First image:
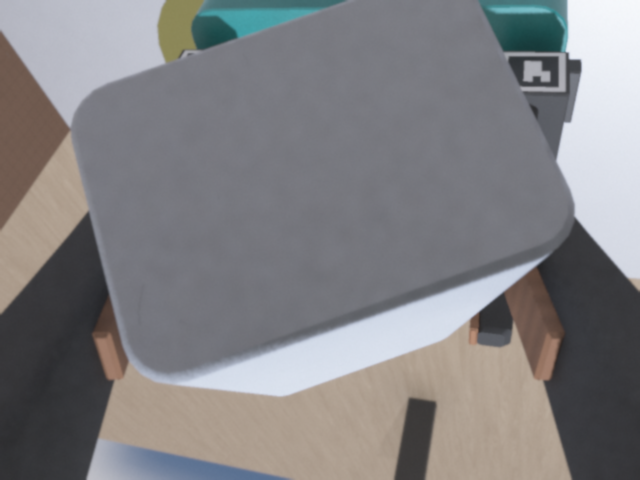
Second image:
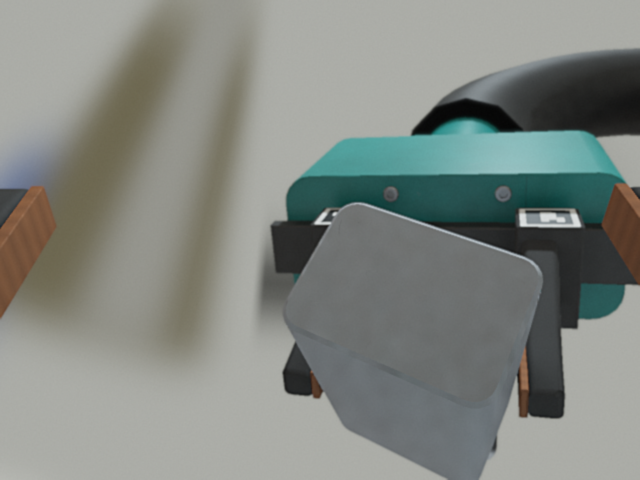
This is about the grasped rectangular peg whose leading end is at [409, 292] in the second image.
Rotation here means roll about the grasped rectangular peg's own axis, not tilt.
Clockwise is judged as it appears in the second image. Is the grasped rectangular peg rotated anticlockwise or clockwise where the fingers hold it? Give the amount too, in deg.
19° clockwise
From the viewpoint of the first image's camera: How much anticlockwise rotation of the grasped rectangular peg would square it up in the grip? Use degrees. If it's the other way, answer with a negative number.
-19
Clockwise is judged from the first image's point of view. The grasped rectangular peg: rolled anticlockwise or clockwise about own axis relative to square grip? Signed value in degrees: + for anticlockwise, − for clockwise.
+19
